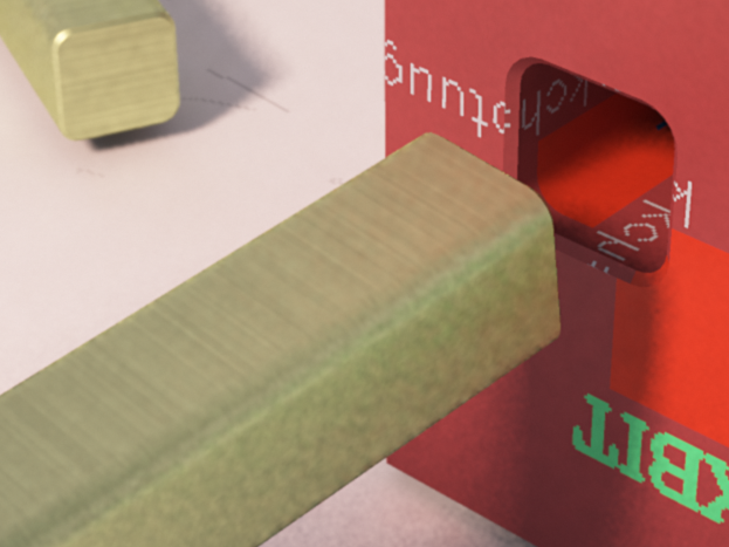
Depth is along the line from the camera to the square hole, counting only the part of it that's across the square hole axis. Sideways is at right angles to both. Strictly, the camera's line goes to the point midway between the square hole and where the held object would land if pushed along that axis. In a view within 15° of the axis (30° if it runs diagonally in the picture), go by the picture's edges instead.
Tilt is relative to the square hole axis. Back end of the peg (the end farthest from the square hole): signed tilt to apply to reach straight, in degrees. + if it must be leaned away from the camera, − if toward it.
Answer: -11°
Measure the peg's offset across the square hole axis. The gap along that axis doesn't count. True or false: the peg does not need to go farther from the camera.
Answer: False
